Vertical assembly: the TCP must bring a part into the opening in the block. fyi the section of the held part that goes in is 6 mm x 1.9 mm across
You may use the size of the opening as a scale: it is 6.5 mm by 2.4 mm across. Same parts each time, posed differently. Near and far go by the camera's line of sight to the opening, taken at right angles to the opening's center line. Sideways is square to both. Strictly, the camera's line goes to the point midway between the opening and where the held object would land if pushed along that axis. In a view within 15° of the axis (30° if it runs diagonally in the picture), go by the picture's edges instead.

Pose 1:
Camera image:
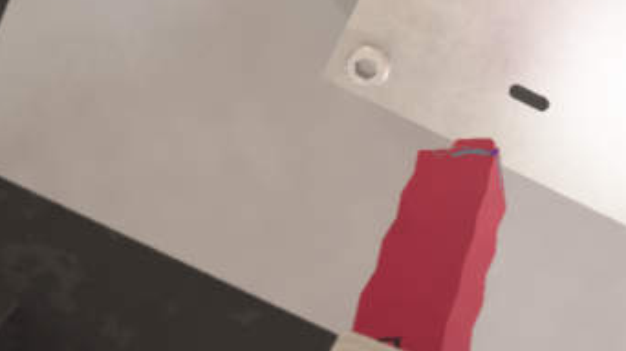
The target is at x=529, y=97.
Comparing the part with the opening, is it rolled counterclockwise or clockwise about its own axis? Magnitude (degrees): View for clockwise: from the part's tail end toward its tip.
counterclockwise, 30°
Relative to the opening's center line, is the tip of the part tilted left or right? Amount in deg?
left, 5°
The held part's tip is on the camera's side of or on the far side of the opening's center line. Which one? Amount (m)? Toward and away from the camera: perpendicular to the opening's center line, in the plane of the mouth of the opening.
far side, 0.0045 m
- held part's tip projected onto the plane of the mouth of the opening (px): x=490, y=111

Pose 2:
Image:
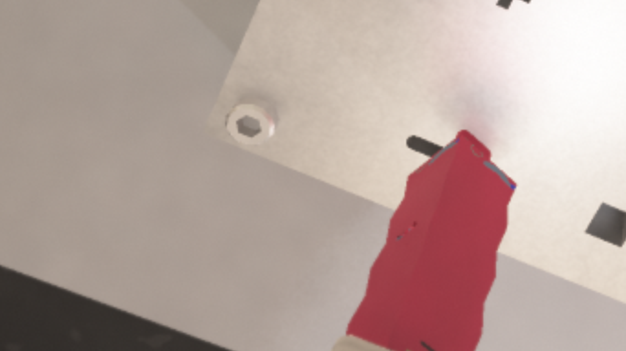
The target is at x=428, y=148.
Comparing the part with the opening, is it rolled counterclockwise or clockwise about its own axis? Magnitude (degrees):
clockwise, 21°
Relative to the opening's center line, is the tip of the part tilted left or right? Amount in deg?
0°
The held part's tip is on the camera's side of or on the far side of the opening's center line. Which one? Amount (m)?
camera's side, 0.0030 m
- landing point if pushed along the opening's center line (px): x=474, y=143

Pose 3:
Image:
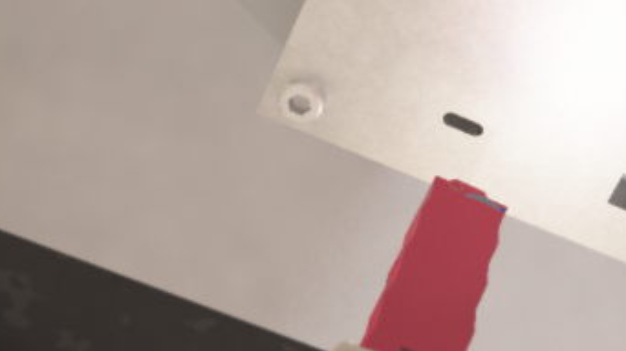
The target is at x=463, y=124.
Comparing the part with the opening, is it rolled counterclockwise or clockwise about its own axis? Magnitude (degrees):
clockwise, 1°
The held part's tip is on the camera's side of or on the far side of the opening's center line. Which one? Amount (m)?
far side, 0.0018 m
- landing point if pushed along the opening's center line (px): x=483, y=141

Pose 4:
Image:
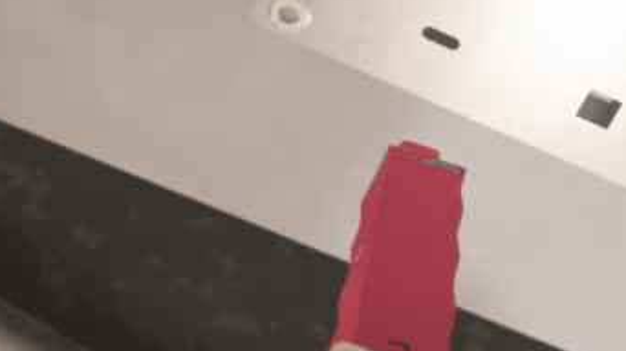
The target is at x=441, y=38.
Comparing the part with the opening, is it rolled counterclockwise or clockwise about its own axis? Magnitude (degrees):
0°
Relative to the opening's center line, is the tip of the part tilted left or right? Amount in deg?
left, 9°
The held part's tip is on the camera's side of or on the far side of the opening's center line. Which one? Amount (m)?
far side, 0.0011 m
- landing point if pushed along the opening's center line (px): x=461, y=53

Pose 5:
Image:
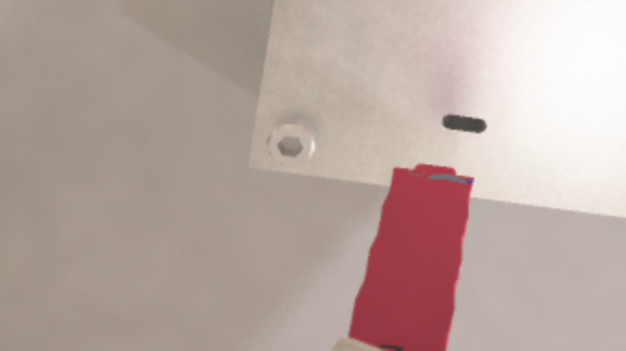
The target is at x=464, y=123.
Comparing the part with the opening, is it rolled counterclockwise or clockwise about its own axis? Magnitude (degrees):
0°
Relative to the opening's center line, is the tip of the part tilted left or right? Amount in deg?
0°
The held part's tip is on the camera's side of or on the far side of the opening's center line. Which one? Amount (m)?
far side, 0.0041 m
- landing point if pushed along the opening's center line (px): x=440, y=146

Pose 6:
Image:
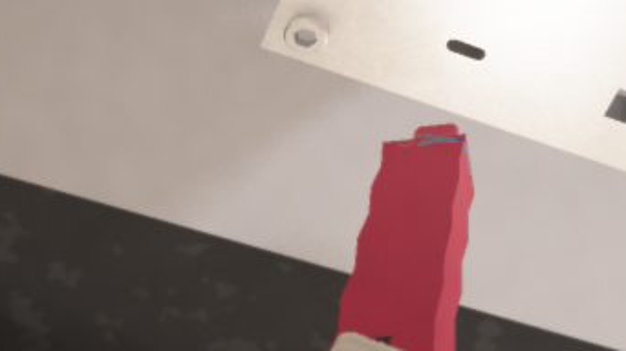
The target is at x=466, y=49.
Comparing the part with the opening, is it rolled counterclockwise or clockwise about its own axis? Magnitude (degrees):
counterclockwise, 30°
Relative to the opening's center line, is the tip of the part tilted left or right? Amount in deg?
0°
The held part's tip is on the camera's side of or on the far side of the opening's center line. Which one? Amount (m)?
camera's side, 0.0005 m
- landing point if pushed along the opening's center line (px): x=453, y=45

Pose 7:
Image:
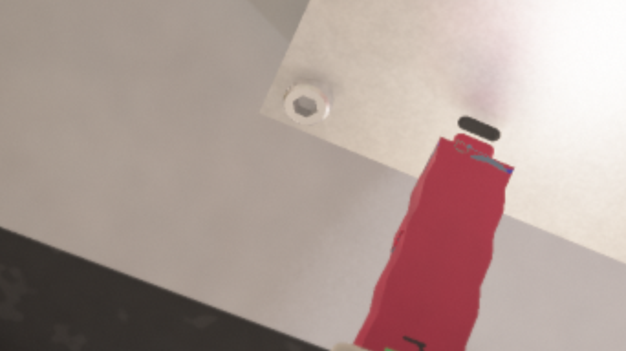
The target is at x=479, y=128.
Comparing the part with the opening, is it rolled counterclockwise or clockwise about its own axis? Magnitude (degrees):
0°
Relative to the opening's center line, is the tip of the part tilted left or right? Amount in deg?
0°
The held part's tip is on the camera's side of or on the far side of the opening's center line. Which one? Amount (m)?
0.0000 m
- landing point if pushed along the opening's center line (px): x=479, y=128

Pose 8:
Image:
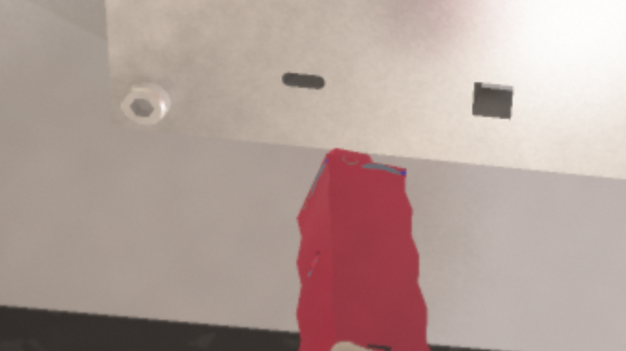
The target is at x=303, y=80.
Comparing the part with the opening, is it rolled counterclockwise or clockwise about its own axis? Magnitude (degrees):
clockwise, 20°
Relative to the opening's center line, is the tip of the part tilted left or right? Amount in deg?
left, 17°
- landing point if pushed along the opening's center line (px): x=383, y=90
